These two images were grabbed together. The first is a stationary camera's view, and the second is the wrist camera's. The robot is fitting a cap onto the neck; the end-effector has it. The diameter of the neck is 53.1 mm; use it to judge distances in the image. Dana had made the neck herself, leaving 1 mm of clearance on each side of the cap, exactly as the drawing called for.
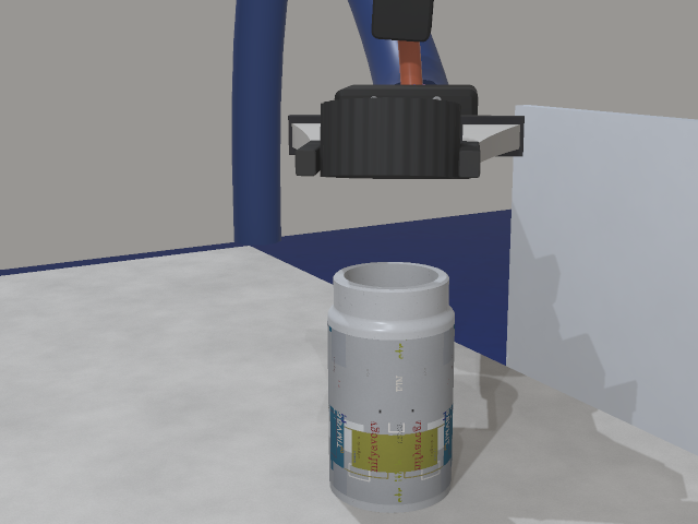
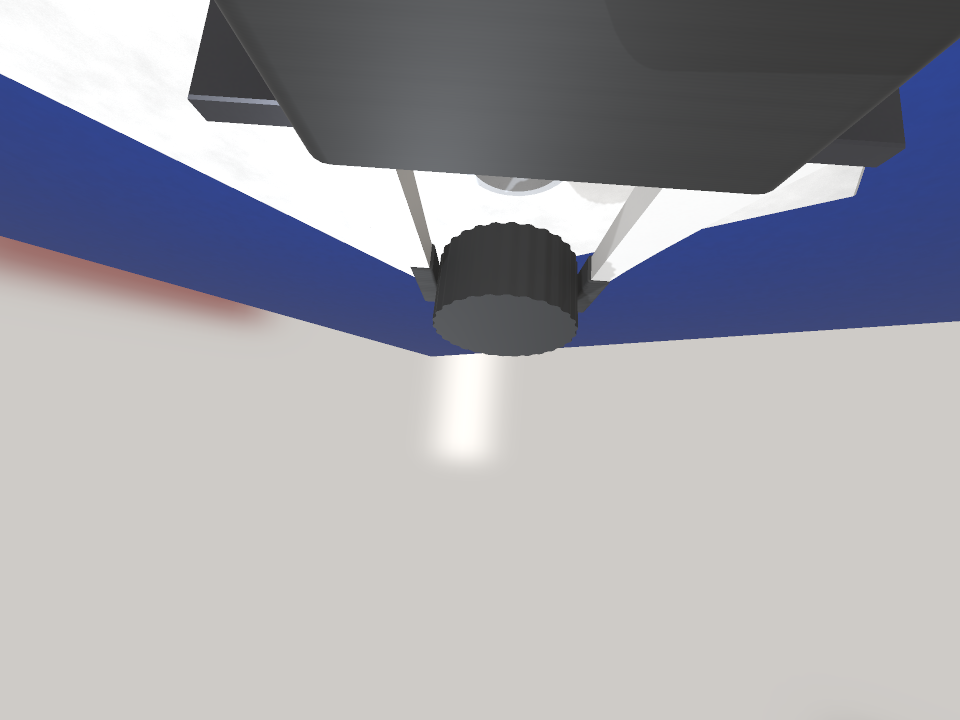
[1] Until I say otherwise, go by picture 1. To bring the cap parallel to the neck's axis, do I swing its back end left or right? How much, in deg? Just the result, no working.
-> 1 deg left

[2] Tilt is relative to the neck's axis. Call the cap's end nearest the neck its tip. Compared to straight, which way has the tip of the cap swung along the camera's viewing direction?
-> Toward the camera

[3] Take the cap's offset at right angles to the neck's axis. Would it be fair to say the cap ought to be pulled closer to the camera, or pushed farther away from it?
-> pushed

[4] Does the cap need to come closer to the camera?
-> No.

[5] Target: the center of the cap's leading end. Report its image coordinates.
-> (389, 177)

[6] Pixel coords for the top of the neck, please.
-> (391, 274)

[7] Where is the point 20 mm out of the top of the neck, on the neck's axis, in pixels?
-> (391, 232)

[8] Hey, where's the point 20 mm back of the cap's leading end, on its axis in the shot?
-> (390, 131)

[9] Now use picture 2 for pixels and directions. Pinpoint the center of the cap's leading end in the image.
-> (508, 268)

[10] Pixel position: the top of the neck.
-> (516, 161)

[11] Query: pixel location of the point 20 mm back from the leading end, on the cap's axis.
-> (505, 307)

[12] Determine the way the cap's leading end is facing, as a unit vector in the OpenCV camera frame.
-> [0.08, -0.94, 0.33]

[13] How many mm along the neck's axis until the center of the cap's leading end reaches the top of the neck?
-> 46.4 mm

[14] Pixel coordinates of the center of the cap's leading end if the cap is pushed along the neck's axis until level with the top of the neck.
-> (514, 175)

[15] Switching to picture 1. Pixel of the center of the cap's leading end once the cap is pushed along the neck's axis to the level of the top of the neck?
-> (389, 280)
